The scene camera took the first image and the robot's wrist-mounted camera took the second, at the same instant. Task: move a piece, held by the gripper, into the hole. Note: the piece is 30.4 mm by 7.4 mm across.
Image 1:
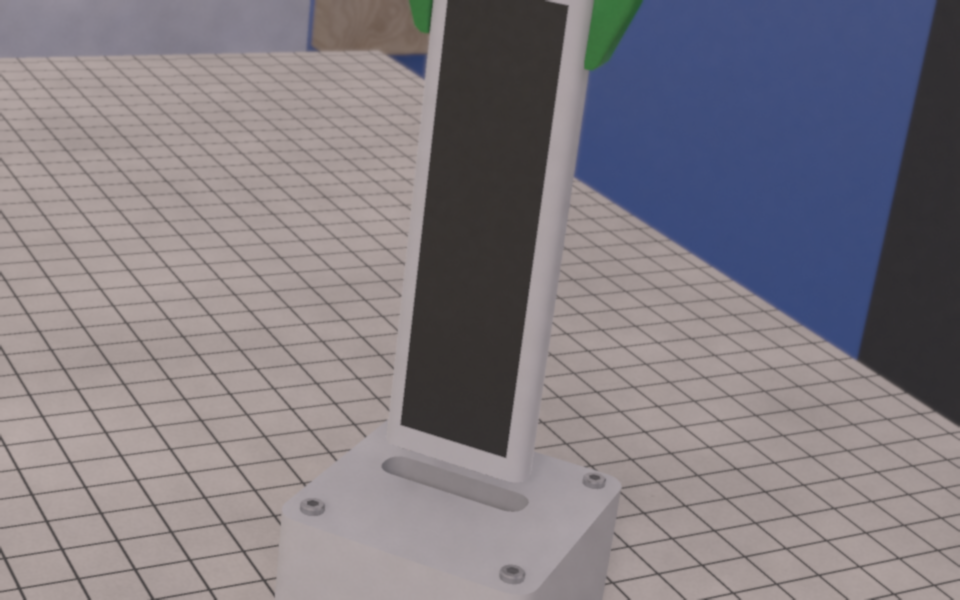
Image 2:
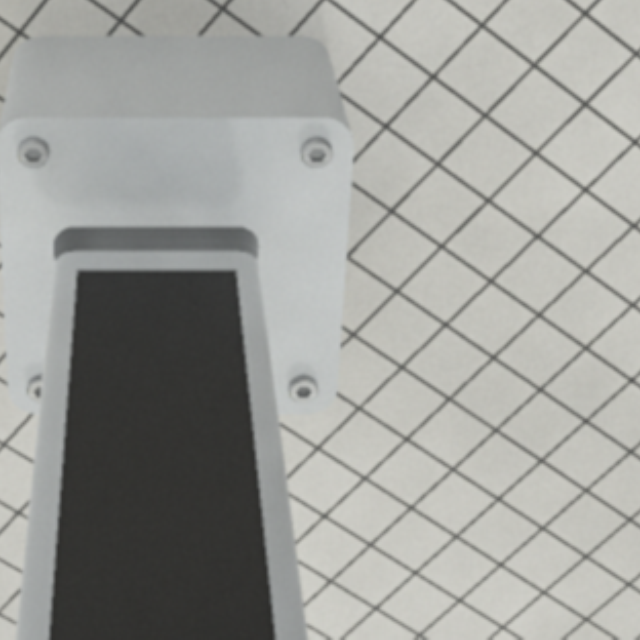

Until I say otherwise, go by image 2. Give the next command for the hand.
It's lined up and straight, so slide it straight in.
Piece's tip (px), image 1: [457, 456]
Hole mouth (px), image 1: [454, 483]
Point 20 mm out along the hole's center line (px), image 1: [465, 393]
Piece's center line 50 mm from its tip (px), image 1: [487, 221]
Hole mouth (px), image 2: [156, 249]
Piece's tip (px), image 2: [156, 272]
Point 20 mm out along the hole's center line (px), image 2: [157, 328]
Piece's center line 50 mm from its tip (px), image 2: [159, 515]
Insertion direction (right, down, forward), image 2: [0.00, -0.40, 0.91]
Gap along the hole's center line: 6 mm
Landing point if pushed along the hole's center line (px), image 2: [156, 249]
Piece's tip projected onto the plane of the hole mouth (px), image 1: [454, 483]
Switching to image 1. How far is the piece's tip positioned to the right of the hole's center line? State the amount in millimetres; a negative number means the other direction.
0
